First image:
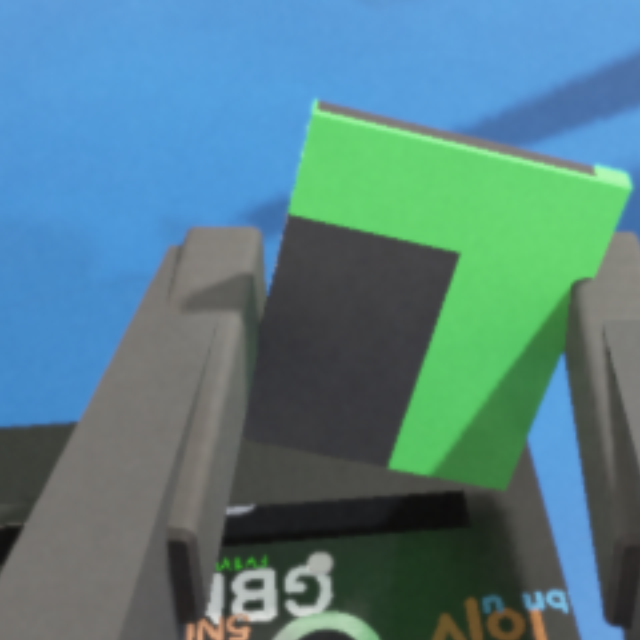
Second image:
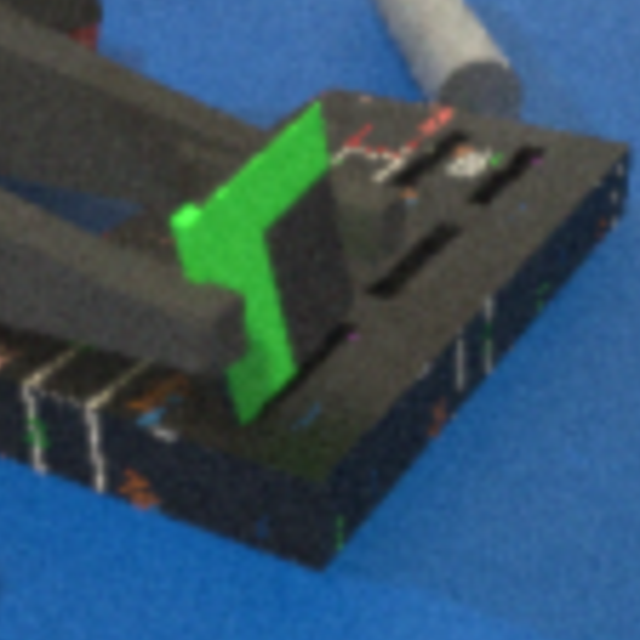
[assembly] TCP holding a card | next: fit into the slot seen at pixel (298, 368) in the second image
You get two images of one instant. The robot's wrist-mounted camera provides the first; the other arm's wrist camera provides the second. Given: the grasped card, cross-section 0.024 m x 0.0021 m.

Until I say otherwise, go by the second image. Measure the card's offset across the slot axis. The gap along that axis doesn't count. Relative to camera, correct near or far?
Far
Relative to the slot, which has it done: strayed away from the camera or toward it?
toward
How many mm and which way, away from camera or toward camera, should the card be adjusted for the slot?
5 mm away from the camera.
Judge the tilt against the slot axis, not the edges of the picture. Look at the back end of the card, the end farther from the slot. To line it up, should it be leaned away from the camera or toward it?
Away
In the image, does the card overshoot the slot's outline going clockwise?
Yes.
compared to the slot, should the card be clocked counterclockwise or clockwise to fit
counterclockwise
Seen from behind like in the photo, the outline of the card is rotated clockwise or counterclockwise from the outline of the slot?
clockwise
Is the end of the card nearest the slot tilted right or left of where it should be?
right
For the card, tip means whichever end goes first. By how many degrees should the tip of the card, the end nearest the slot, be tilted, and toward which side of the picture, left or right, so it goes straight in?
8° to the left
